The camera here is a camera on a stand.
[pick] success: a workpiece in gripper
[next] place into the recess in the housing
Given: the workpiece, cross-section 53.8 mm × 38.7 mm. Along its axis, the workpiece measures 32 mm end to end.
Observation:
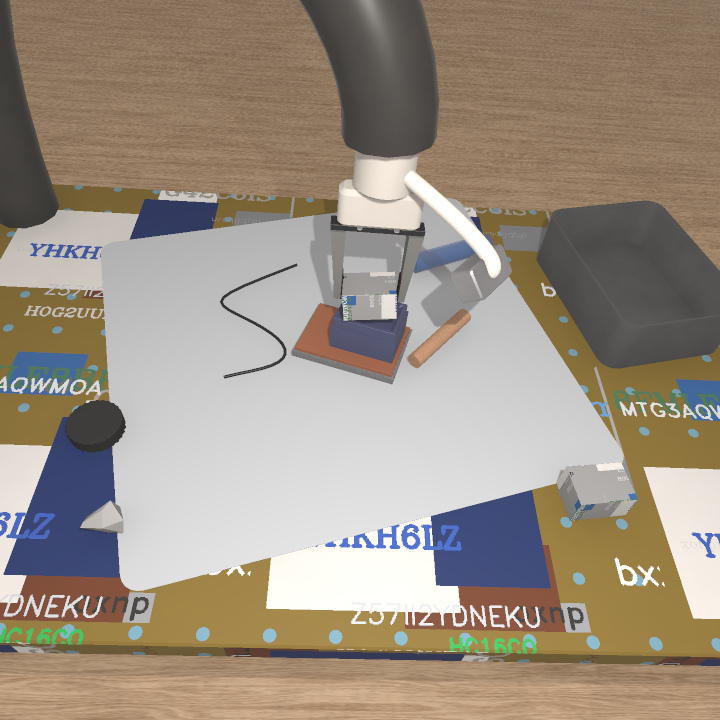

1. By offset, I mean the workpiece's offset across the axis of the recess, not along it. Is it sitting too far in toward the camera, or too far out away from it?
Too far in toward the camera
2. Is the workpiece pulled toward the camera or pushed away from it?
pulled
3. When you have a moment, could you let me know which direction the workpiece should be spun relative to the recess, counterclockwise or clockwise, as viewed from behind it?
Clockwise
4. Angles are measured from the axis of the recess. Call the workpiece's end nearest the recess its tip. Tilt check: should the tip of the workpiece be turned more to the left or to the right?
left
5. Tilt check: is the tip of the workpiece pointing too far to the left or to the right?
right
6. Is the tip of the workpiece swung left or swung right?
It's swung right.
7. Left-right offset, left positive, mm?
2.1 mm
